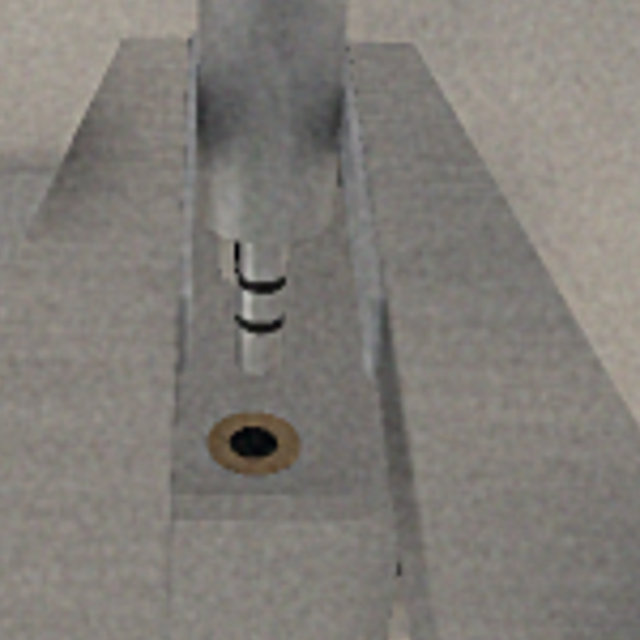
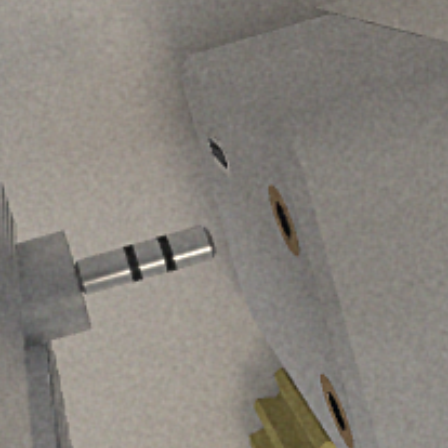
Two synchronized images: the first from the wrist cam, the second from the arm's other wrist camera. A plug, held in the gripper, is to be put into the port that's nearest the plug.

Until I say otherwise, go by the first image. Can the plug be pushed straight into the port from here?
Yes. It's lined up and straight, so push it straight in.
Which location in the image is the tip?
(257, 365)
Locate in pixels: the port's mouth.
(254, 443)
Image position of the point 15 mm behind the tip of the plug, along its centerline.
(265, 193)
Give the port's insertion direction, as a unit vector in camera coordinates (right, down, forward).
[-0.02, 0.88, 0.48]
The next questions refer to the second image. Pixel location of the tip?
(211, 240)
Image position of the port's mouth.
(283, 219)
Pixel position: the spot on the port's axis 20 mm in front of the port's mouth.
(91, 275)
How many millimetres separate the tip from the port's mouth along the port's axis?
7.5 mm
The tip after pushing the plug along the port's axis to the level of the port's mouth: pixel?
(283, 219)
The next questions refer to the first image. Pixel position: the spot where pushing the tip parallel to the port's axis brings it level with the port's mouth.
(254, 444)
